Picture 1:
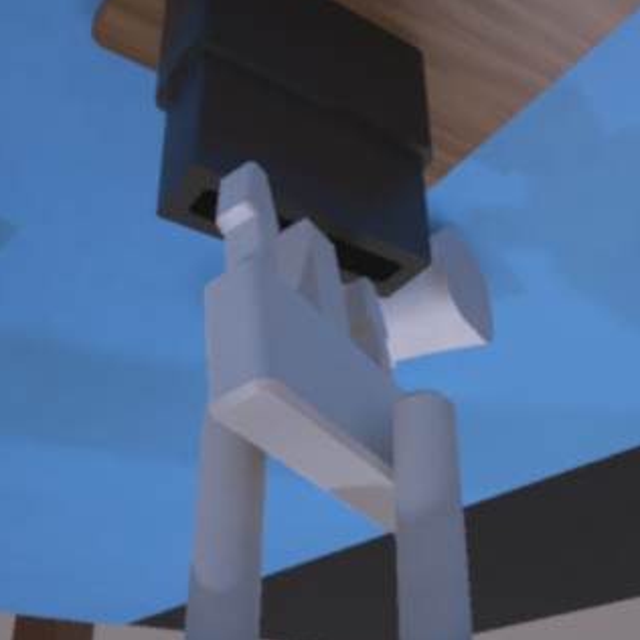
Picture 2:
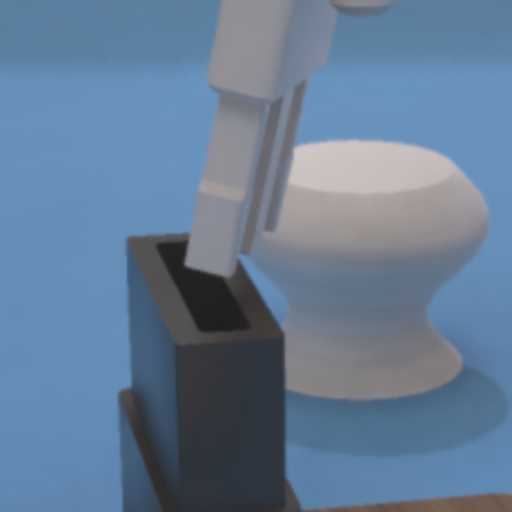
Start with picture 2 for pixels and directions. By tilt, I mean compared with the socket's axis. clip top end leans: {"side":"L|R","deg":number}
{"side":"R","deg":12}

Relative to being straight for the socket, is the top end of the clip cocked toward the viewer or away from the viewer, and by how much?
Away from the viewer, 4°

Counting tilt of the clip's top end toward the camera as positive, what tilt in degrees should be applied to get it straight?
4°

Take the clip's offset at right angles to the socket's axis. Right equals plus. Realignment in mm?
-4.5 mm

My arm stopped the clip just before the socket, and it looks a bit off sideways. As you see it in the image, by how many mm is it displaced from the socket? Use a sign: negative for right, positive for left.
-4.5 mm

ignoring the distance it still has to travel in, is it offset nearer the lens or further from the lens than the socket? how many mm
further from the lens, 3.7 mm

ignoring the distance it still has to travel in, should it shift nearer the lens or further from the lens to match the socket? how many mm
nearer the lens, 3.7 mm
